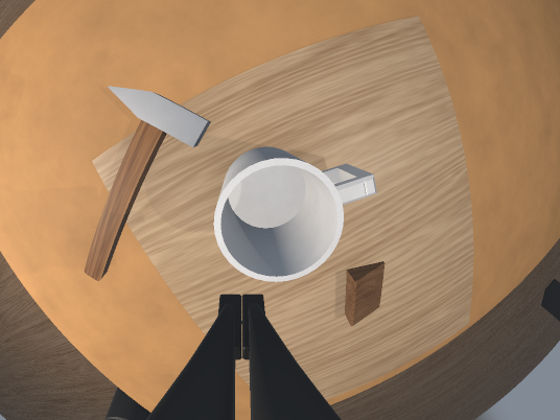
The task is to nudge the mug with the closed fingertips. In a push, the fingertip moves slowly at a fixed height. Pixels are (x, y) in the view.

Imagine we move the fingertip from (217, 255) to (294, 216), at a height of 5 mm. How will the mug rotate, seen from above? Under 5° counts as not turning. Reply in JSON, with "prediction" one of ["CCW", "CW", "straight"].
{"prediction": "CCW"}
